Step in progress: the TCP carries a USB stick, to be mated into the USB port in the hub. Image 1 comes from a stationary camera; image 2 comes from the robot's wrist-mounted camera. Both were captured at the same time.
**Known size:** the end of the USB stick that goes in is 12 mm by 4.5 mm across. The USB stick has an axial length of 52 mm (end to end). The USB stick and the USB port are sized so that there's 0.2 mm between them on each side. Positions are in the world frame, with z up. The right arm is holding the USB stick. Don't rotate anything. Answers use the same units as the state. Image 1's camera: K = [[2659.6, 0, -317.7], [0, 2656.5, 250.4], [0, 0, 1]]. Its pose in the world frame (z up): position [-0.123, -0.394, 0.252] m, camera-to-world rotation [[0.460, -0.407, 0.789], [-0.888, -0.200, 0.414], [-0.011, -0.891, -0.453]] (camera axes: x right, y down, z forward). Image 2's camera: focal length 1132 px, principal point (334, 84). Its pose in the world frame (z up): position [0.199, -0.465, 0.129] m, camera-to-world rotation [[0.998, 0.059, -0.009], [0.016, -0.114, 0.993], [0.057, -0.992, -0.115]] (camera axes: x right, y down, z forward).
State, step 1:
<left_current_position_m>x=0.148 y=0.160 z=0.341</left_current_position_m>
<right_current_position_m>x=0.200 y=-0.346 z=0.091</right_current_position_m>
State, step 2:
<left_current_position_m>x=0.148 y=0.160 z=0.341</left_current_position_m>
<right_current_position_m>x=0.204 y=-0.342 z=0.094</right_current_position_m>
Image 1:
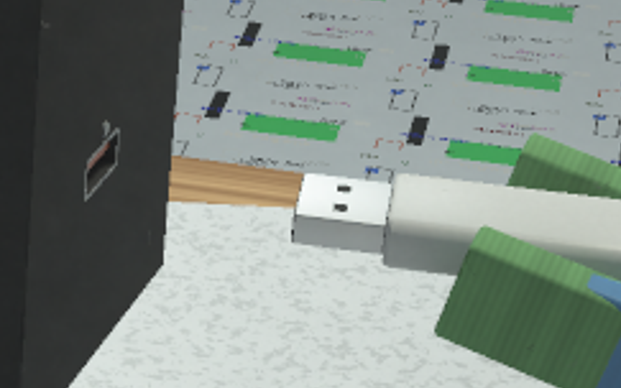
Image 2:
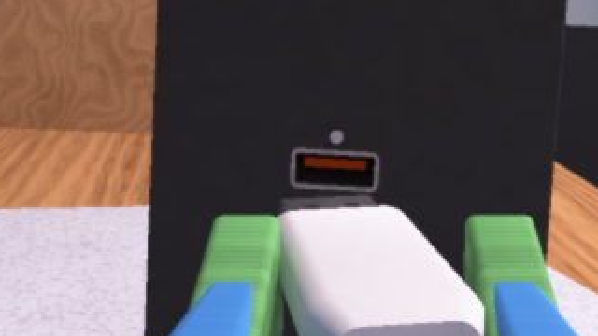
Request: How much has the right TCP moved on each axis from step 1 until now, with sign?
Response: x=0.004 y=0.004 z=0.003

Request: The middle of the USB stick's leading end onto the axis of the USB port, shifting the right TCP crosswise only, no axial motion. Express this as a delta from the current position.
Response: x=0.001 y=0.000 z=0.000
